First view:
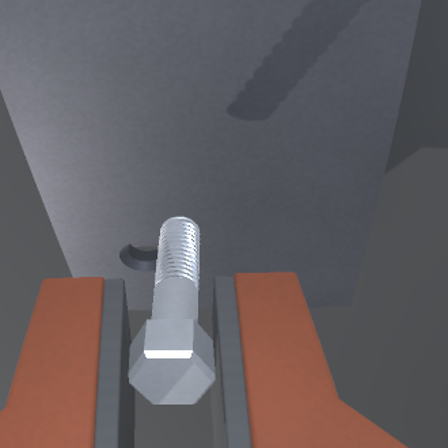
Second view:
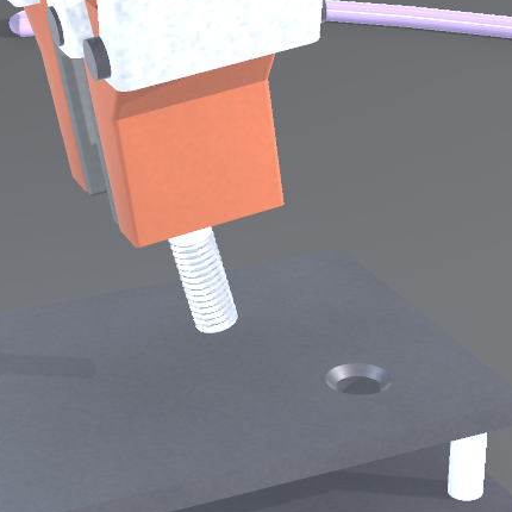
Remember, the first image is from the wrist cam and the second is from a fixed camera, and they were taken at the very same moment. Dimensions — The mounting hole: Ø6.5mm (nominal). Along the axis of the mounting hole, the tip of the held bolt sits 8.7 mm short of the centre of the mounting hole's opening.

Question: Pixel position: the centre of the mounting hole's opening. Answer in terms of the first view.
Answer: (144, 256)
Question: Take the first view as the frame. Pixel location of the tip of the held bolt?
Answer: (180, 231)
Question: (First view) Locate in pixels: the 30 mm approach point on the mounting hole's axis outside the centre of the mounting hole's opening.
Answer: (133, 411)
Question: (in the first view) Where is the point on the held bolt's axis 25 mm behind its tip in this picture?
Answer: (172, 355)
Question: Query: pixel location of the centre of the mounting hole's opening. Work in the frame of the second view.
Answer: (358, 378)
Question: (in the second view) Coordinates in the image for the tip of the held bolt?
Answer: (217, 321)
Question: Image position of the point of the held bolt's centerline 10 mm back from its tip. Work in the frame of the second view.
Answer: (197, 259)
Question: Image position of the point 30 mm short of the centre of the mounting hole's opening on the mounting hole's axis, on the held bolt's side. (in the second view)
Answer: (365, 175)
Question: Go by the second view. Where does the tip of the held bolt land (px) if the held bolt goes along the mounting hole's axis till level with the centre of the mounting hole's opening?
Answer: (217, 378)
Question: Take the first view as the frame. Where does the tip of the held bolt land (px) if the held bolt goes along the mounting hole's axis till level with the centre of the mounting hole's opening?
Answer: (181, 188)
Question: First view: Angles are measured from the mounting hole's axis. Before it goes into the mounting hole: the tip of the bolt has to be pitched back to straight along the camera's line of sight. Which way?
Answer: Toward the lens
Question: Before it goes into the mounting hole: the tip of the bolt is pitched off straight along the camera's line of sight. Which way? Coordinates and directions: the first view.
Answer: Away from the lens
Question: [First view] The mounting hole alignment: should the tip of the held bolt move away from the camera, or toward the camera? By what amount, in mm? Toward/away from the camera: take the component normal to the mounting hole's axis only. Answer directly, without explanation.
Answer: away, 19 mm
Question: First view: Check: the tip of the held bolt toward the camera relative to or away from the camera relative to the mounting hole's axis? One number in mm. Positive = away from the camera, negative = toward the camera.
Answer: -19
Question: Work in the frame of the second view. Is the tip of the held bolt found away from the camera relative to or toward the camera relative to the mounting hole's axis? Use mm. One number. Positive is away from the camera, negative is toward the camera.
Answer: -1
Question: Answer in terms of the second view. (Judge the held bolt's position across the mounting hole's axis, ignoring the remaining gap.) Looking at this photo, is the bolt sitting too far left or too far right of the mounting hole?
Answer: It's sitting too far left.
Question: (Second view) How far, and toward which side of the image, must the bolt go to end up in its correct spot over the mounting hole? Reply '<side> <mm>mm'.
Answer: right 19mm
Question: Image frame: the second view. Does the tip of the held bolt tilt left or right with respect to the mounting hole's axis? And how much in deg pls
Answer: right, 14 degrees
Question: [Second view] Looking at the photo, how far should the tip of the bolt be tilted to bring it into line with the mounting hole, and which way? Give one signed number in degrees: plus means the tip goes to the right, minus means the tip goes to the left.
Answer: -14°
